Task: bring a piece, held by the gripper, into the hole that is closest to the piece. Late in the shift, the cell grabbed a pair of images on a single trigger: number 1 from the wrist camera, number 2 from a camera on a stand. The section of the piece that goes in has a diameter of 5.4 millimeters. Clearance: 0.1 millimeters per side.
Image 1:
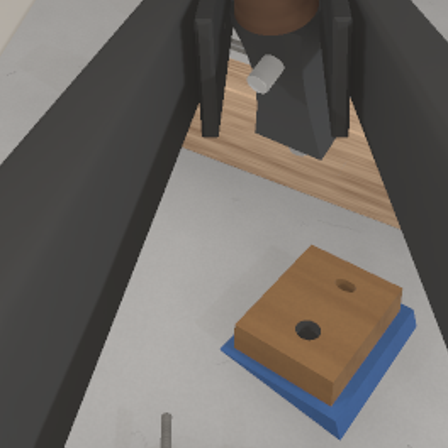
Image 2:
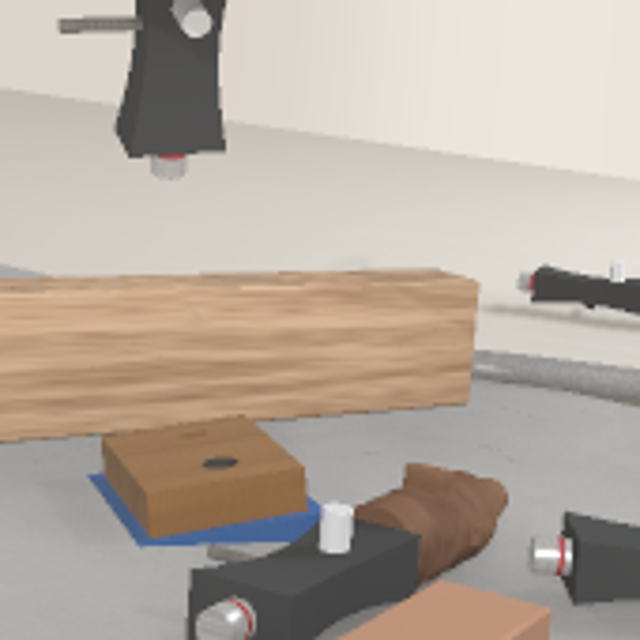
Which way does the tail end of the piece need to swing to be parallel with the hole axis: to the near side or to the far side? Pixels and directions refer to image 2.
Far side

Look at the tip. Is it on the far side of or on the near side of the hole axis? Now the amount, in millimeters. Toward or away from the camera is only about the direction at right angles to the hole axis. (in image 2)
0.6 mm to the near side

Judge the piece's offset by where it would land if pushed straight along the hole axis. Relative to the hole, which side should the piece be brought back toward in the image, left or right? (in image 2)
Right

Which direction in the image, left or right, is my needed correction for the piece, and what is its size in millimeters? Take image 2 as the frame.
Right, 4.4 mm
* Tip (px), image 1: (302, 145)
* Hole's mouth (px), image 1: (308, 330)
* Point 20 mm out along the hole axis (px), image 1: (313, 259)
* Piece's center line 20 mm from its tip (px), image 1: (289, 79)
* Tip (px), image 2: (168, 171)
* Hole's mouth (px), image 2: (220, 463)
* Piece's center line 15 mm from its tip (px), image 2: (174, 81)
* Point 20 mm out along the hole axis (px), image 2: (210, 339)
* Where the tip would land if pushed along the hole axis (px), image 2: (191, 466)
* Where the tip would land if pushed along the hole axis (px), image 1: (292, 319)

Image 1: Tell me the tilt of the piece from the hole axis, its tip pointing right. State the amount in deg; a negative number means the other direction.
8

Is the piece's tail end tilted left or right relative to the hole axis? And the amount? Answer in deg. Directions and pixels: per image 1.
8 degrees left

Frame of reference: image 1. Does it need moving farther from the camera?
No.
